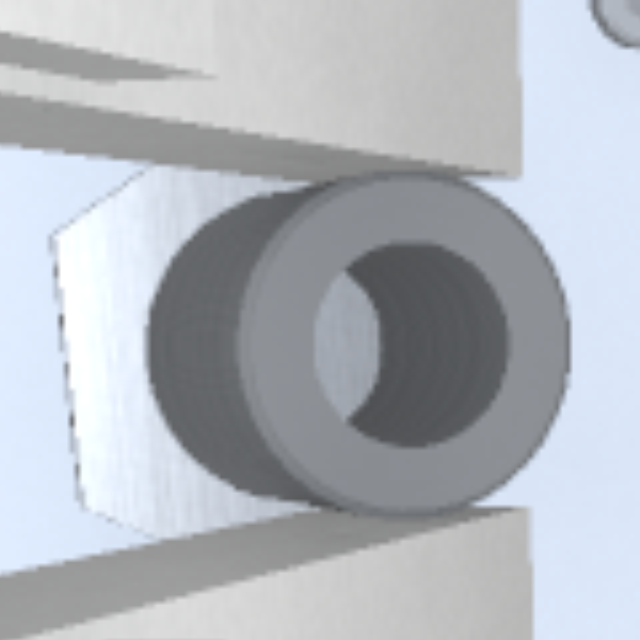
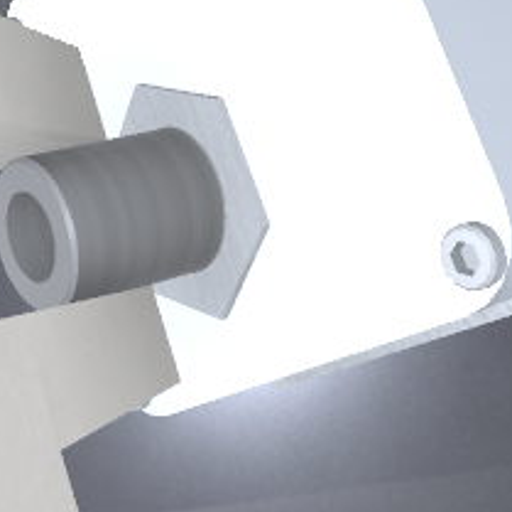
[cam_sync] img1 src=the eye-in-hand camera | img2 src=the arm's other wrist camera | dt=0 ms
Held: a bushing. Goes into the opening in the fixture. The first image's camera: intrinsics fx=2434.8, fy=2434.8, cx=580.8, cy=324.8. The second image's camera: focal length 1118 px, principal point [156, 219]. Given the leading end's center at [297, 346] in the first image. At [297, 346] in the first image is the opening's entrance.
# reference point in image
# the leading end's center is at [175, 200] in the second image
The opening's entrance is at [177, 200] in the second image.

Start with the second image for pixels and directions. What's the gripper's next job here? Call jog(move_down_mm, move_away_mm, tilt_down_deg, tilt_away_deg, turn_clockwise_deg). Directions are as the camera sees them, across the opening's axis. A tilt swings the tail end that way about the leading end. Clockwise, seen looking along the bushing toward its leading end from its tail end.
jog(0.0, 0.1, 0, -1, 0)
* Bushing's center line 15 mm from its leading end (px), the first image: [370, 345]
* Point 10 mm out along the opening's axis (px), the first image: [342, 346]
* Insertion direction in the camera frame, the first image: [-0.38, 0.01, 0.93]
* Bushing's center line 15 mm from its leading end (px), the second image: [82, 224]
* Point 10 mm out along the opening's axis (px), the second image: [116, 215]
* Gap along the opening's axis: 0 mm
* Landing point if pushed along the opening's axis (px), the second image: [177, 200]
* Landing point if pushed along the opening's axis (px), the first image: [296, 346]
